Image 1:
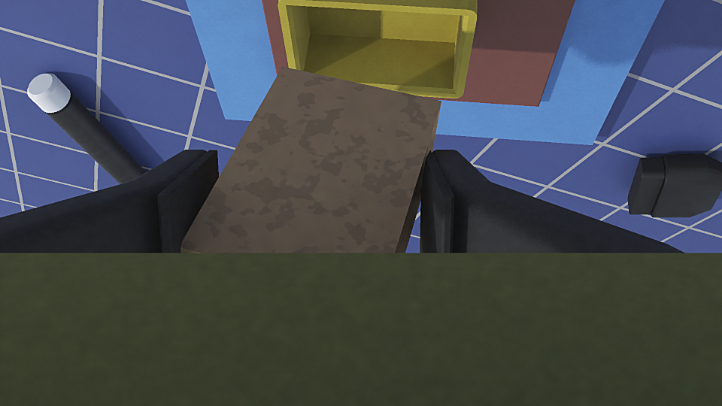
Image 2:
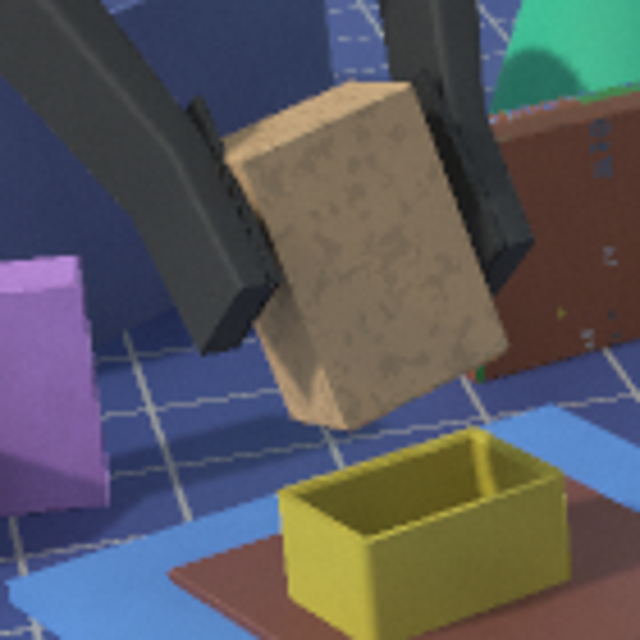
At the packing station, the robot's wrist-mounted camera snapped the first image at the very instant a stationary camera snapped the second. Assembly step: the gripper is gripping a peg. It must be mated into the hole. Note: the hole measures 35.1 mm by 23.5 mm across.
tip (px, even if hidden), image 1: (359, 119)
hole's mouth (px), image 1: (376, 52)
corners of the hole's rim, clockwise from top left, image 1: (290, 8), (464, 18), (452, 91), (301, 81)
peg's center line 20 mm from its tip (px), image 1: (330, 188)
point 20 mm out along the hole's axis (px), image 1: (367, 128)
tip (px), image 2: (402, 387)
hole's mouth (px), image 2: (421, 482)
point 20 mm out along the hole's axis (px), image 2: (410, 372)
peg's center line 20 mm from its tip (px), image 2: (359, 277)
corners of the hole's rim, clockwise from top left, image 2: (293, 491), (471, 433), (548, 473), (367, 535)
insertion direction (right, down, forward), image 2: [0.02, 0.92, 0.39]
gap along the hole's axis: 17.8 mm
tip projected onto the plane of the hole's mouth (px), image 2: (412, 486)
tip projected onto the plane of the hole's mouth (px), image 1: (367, 52)
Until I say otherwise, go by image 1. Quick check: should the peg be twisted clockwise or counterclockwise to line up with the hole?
counterclockwise
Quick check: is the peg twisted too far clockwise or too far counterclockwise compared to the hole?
clockwise
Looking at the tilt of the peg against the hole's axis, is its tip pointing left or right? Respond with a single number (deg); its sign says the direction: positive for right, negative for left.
10.8
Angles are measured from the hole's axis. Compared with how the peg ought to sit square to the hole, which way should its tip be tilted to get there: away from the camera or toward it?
Toward it
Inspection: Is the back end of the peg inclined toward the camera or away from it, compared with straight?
The back end is inclined 12.0° toward the camera.
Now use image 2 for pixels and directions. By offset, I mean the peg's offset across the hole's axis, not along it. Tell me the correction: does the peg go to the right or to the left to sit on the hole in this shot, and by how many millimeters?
To the right, 1.6 millimeters
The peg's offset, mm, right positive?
-1.6 mm
